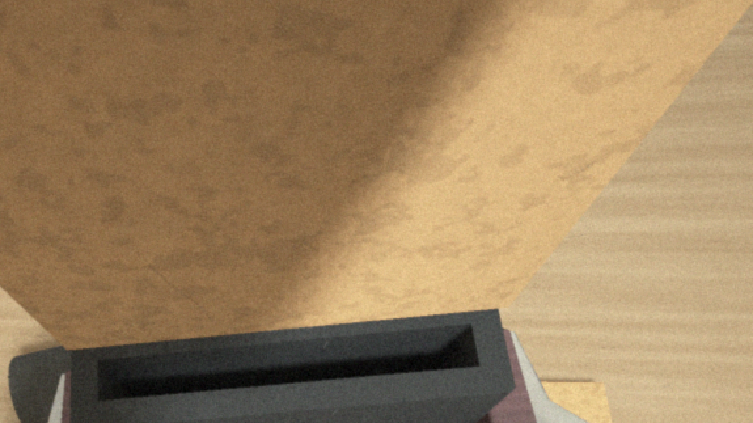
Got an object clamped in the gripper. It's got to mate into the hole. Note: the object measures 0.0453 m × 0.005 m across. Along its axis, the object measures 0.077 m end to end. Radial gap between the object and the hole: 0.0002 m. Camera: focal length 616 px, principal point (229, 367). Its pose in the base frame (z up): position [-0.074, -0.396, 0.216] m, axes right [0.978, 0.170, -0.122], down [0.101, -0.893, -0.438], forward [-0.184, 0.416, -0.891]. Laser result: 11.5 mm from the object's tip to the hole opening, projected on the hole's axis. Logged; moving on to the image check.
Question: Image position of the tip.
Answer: (279, 307)

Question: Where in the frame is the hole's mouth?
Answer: (281, 363)

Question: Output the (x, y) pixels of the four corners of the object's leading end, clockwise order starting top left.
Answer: (68, 307), (497, 263), (507, 308), (67, 350)

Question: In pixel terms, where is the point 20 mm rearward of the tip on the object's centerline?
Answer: (271, 198)

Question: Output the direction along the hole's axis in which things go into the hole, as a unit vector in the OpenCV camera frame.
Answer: [0.11, 0.31, 0.94]

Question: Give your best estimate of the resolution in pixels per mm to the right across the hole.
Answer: 8.3

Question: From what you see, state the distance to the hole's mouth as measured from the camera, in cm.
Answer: 7.5 cm

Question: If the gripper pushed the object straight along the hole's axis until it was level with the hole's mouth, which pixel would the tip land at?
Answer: (282, 346)

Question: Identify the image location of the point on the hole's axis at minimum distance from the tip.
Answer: (278, 327)

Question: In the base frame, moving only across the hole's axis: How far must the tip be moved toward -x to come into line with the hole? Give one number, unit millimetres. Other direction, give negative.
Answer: -0.2

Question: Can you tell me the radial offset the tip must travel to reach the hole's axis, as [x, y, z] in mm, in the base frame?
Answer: [0.2, -2.1, -0.3]

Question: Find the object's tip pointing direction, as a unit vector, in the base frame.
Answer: [-0.04, 0.13, -0.99]

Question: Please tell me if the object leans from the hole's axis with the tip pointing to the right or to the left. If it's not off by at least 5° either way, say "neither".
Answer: neither

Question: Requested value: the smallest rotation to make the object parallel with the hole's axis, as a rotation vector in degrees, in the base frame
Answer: [0, 0, 0]

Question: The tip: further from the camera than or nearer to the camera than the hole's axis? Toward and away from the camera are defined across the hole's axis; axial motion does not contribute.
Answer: Further

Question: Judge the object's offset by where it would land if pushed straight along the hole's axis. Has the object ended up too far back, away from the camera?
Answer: Yes
